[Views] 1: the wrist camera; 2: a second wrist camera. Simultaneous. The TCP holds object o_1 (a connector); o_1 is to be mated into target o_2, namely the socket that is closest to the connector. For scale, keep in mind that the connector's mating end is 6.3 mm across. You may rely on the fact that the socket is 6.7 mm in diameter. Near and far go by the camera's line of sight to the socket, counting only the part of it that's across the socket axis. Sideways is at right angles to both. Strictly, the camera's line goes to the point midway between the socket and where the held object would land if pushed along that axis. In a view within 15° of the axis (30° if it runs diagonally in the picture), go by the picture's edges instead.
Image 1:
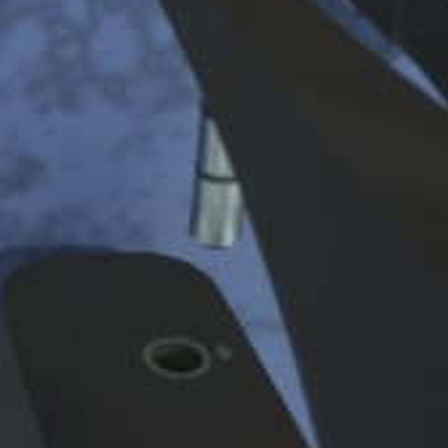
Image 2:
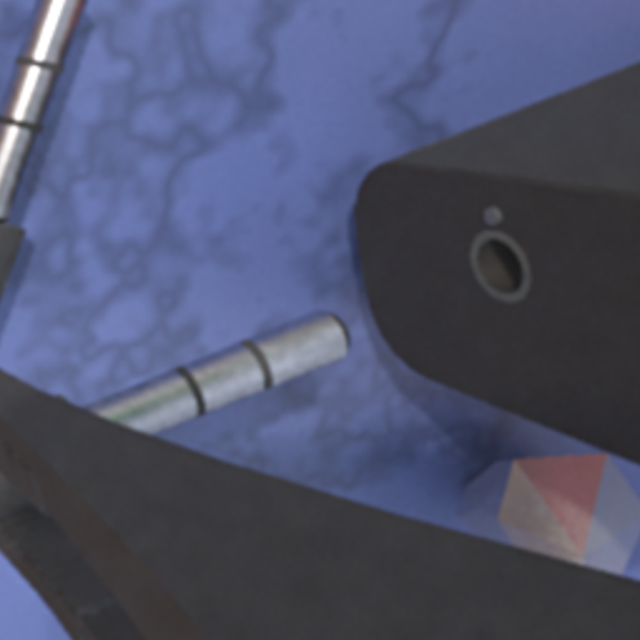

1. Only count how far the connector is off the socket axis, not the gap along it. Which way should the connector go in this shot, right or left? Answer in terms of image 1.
It should go left.
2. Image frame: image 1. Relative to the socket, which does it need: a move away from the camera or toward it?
away
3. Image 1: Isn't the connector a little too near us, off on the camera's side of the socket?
Yes
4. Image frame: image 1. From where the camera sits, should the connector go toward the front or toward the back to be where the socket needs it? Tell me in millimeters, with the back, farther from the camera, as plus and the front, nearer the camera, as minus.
+2 mm
